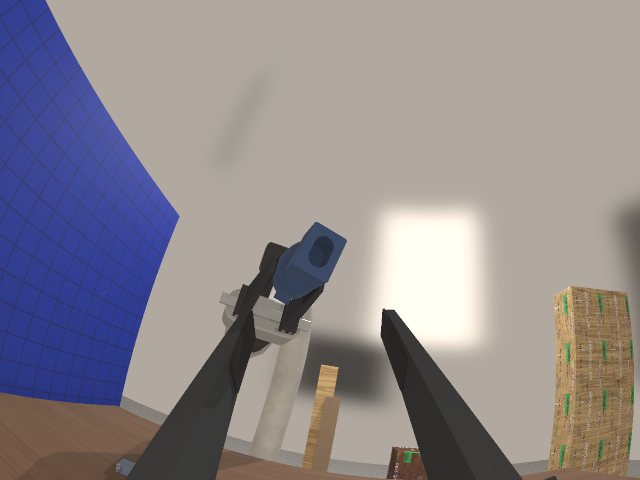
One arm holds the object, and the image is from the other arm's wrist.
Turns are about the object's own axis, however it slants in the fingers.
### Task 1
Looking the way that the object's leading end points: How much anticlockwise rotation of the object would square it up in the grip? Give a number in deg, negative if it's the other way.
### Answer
-10

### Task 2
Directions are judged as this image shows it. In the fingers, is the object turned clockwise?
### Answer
Yes

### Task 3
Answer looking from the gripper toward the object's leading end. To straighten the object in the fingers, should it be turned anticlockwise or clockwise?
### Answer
Clockwise
